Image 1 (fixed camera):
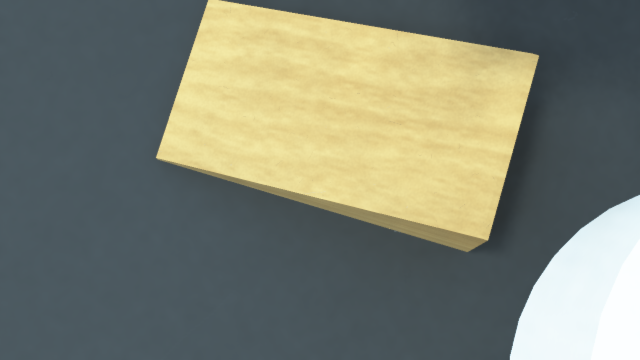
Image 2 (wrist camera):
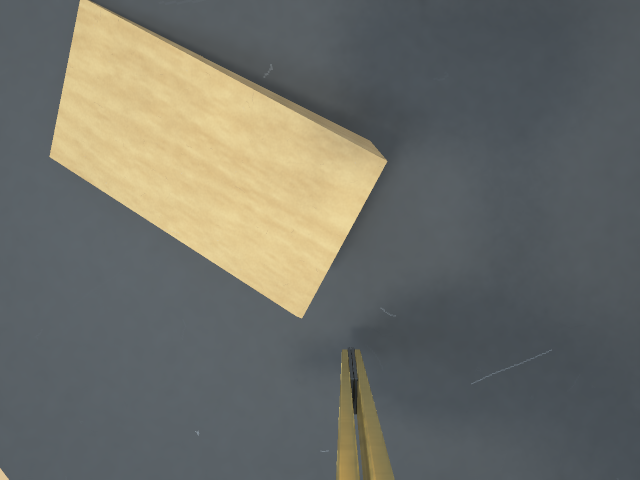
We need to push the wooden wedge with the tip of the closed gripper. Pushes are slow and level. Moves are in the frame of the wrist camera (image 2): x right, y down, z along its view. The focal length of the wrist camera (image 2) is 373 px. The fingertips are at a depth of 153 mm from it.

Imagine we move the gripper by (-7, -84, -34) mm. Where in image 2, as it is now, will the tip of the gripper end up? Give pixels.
(338, 138)

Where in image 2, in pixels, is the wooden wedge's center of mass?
(241, 173)

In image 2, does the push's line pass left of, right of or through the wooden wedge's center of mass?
Right of it

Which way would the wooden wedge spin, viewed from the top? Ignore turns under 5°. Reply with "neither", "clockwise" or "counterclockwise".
counterclockwise

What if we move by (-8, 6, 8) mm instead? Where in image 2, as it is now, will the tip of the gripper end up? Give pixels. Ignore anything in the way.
(330, 370)

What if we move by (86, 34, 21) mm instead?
(529, 420)

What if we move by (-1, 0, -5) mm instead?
(347, 369)
